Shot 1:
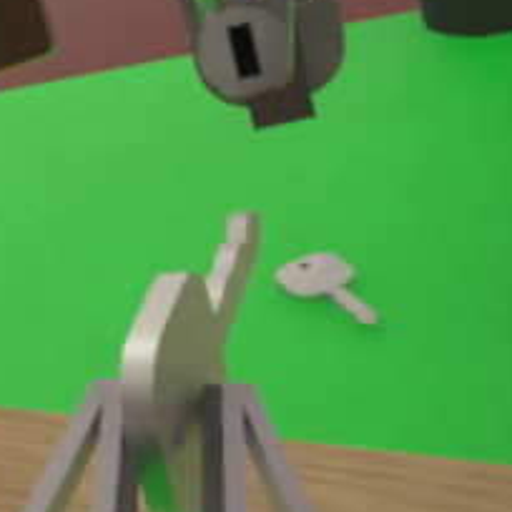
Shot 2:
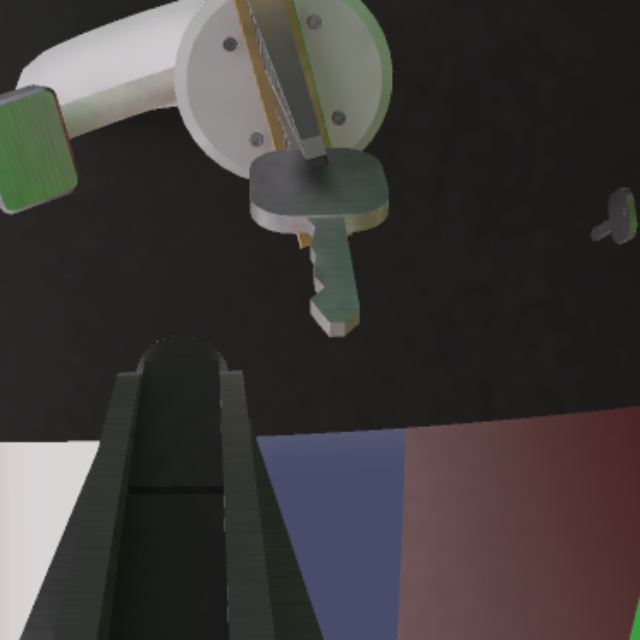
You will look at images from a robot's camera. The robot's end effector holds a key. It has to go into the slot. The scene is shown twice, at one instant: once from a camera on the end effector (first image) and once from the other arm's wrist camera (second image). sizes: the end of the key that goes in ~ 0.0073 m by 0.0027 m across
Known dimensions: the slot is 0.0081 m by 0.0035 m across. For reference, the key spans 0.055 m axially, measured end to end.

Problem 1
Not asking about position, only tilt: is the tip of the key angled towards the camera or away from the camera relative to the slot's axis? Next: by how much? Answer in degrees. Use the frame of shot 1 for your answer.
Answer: towards, 5°
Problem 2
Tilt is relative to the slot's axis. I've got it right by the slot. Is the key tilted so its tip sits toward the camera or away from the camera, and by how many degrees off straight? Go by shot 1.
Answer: Tip toward the camera, 5°
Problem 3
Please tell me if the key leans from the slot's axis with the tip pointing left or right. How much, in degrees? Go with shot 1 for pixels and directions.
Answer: right, 13°
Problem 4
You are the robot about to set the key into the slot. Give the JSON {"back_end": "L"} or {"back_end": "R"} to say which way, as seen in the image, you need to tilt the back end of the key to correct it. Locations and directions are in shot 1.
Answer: {"back_end": "R"}
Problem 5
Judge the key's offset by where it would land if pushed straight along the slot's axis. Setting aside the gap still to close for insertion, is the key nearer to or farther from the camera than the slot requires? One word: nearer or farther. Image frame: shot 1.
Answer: farther
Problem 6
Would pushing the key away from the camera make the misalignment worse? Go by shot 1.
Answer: Yes
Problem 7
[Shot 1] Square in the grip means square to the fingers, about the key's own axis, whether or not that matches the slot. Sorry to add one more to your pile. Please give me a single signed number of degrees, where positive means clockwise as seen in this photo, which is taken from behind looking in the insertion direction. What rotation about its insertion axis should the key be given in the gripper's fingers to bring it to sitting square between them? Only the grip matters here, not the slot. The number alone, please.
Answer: 14
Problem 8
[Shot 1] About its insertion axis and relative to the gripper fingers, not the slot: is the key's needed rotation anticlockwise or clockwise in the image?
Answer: clockwise
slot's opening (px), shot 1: [244, 51]
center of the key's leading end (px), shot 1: [250, 217]
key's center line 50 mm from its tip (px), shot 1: [163, 439]
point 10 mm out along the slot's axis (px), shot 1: [246, 74]
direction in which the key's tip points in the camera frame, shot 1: [0.22, -0.49, 0.84]
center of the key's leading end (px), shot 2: [337, 329]
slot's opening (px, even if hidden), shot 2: [182, 377]
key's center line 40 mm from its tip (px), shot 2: [318, 194]
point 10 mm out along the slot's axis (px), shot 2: [184, 346]
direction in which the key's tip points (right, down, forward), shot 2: [0.00, 0.55, -0.84]
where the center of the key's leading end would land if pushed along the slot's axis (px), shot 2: [343, 347]
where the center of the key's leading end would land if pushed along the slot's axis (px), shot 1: [249, 200]
